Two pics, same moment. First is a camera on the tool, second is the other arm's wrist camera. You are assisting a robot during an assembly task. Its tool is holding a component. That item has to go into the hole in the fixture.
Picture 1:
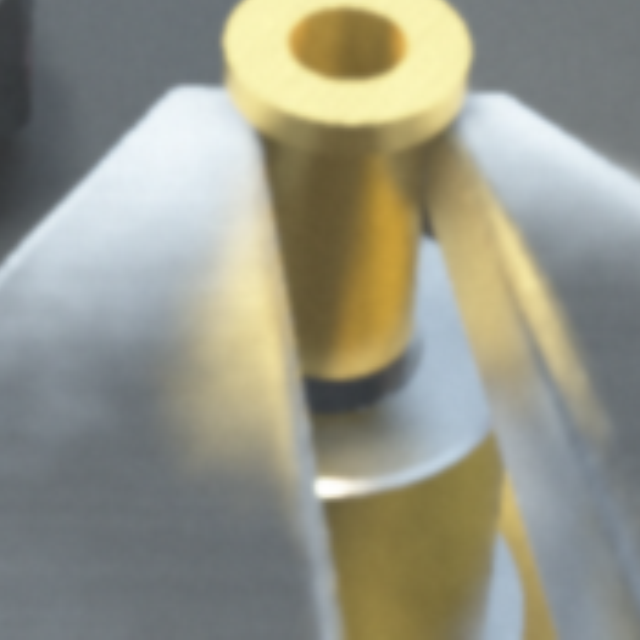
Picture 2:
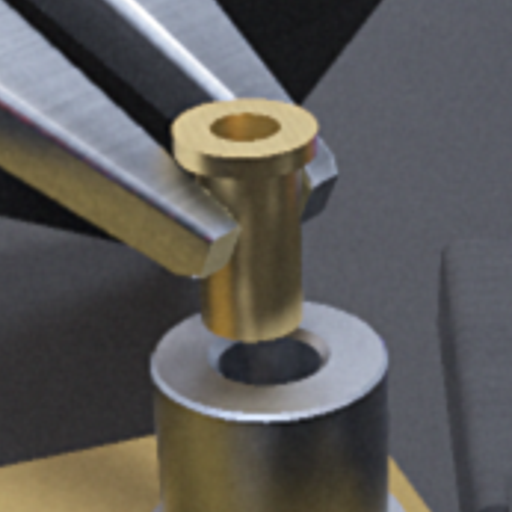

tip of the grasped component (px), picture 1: (329, 315)
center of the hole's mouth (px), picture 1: (322, 339)
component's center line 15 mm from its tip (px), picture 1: (344, 88)
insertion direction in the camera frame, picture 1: [-0.08, 0.88, 0.47]
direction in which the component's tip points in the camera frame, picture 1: [-0.07, 0.88, 0.47]
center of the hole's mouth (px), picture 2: (269, 354)
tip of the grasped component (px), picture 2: (252, 316)
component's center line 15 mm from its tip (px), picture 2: (246, 158)
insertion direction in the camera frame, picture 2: [0.00, 0.85, 0.53]
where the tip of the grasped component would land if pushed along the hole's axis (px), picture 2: (253, 348)
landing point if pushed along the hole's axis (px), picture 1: (325, 362)
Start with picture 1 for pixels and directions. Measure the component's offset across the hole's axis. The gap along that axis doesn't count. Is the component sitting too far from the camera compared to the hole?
No
